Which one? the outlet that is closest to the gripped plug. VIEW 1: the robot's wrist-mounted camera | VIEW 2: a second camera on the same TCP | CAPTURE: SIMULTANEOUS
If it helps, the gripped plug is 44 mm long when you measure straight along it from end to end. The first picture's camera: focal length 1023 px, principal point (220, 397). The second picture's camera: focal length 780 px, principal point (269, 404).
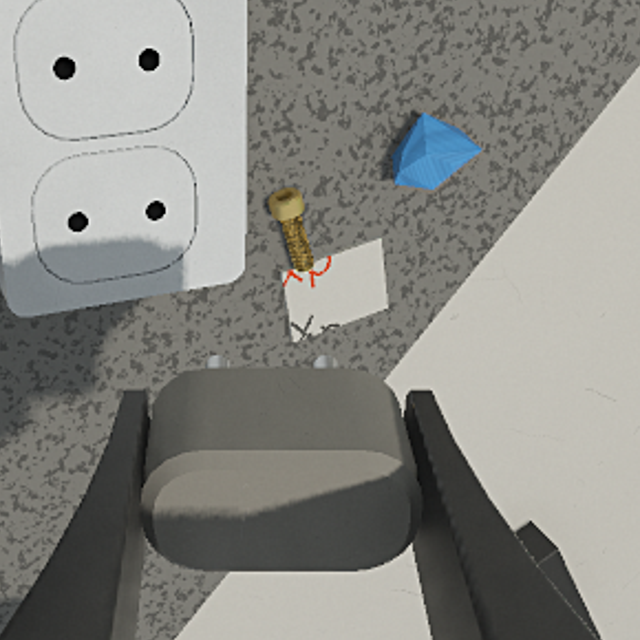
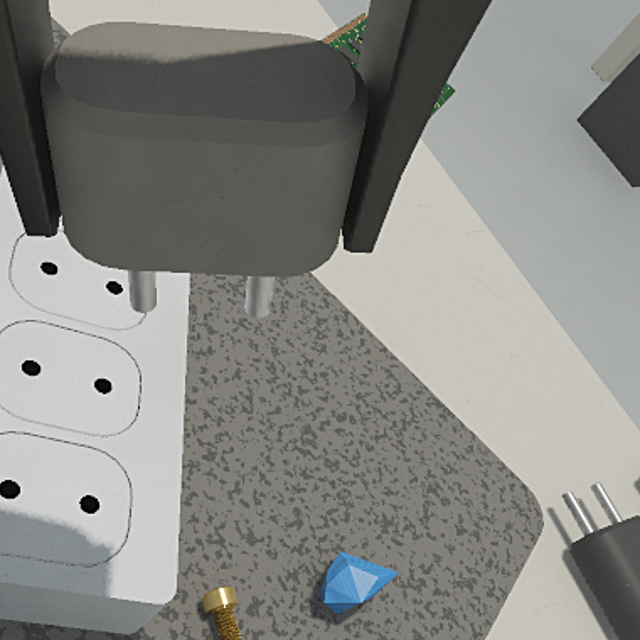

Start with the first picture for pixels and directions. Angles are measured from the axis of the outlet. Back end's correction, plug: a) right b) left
a
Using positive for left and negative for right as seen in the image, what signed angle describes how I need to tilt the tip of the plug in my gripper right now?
21.2°
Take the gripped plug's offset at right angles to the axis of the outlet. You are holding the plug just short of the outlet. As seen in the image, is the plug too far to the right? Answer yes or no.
Yes
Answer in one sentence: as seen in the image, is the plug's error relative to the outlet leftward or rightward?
Its error is rightward.
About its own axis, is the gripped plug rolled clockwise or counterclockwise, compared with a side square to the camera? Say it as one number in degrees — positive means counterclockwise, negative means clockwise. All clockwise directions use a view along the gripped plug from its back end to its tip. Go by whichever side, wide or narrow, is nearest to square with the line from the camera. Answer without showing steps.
-4.3
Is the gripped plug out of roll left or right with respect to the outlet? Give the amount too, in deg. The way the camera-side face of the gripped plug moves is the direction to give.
0.0 degrees
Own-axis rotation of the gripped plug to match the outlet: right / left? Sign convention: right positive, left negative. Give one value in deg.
0.0
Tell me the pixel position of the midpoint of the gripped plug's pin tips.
(271, 364)
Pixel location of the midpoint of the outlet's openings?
(117, 216)
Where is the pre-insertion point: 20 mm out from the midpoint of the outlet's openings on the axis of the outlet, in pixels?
(142, 248)
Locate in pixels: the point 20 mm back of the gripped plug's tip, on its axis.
(275, 427)
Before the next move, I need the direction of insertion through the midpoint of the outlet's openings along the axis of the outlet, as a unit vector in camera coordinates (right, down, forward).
[-0.35, -0.50, 0.79]
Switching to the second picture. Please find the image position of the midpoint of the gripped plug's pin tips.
(200, 307)
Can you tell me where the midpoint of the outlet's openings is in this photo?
(50, 497)
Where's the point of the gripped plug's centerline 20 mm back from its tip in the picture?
(203, 217)
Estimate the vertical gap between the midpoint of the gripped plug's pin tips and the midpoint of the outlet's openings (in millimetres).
77
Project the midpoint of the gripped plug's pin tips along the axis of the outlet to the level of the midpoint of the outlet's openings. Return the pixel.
(77, 500)
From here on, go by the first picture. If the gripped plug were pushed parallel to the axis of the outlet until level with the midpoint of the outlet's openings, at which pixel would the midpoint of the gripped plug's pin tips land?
(143, 211)
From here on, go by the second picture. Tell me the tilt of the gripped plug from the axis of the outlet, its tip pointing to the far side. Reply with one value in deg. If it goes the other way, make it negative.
+8.1
